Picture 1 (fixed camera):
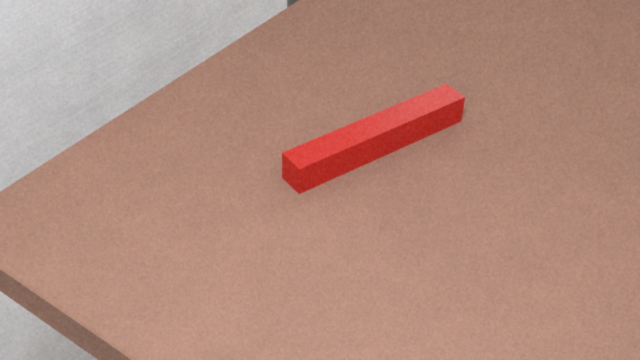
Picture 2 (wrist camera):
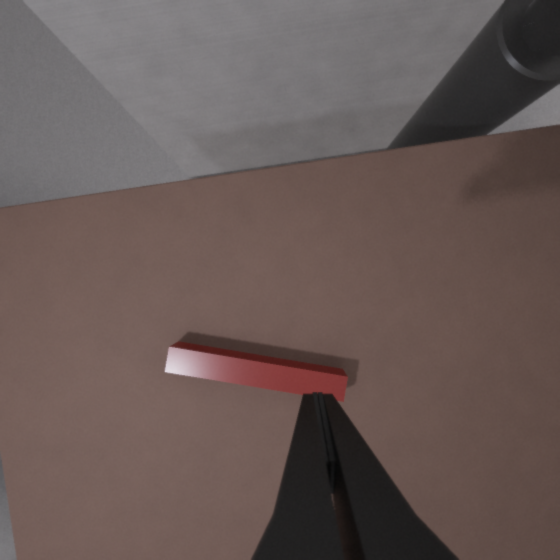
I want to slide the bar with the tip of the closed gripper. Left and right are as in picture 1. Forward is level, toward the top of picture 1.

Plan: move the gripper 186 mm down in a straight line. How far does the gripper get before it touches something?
All the way
